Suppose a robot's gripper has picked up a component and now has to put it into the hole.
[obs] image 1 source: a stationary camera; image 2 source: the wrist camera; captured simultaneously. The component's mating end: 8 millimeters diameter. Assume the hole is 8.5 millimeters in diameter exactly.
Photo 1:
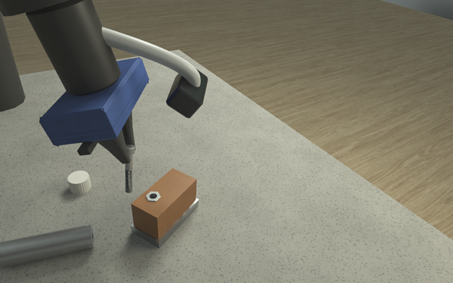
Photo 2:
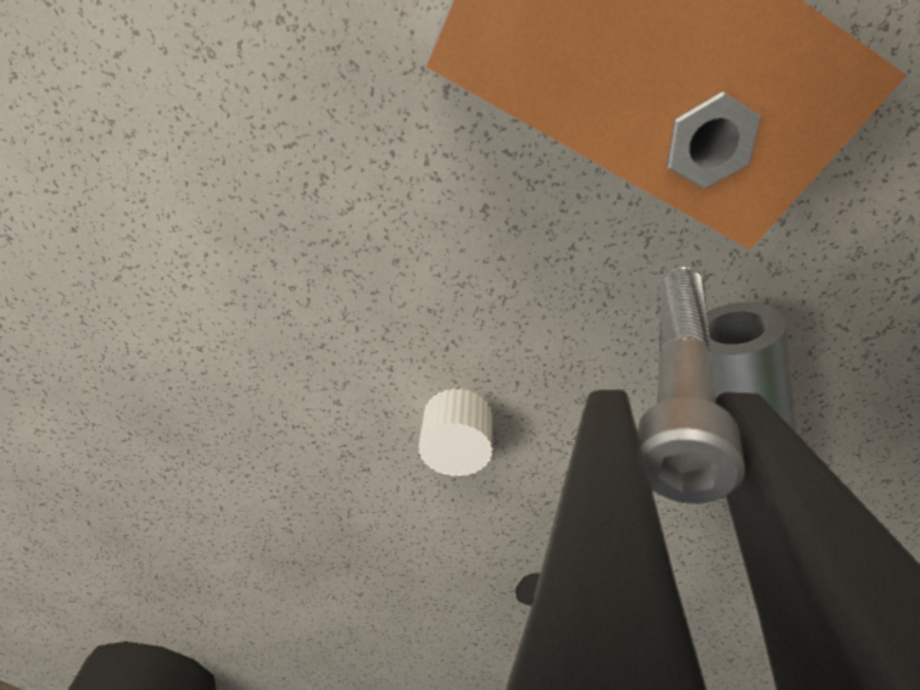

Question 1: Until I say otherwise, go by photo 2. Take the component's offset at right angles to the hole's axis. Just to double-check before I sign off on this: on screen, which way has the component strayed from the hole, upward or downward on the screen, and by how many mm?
Downward, 26.3 mm

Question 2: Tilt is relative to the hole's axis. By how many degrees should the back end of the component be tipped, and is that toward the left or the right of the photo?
15°, toward the right.

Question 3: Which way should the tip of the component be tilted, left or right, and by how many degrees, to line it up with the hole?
Left, 15 degrees
